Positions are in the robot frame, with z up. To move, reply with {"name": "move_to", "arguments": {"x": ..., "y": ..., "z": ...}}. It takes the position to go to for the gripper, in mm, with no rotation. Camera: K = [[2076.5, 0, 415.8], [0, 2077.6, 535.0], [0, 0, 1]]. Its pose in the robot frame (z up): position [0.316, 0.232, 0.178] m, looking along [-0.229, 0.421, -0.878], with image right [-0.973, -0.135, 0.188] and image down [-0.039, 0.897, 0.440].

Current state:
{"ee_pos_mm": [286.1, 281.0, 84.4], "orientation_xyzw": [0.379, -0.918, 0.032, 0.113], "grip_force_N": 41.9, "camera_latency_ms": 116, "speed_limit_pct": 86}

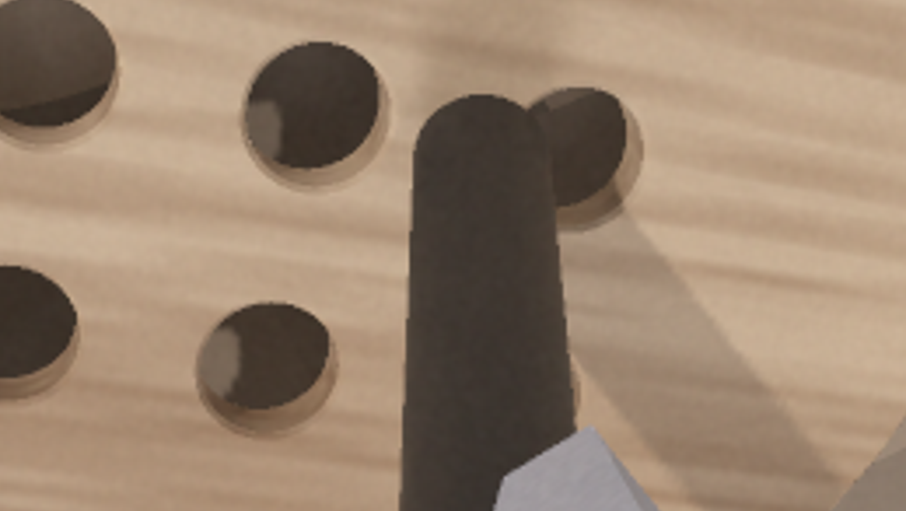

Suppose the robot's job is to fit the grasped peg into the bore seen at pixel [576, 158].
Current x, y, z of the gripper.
[286.1, 281.0, 84.4]
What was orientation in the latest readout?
[0.379, -0.918, 0.032, 0.113]
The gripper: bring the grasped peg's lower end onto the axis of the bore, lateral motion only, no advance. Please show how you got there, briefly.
Now at [286.1, 281.0, 84.4]
Move by [-8.7, 0.3, 0.0]
x: 286.1 - 8.7 = 277.4
y: 281.0 + 0.3 = 281.3
z: 84.4 + 0.0 = 84.4
Final answer: {"name": "move_to", "arguments": {"x": 277.4, "y": 281.3, "z": 84.4}}
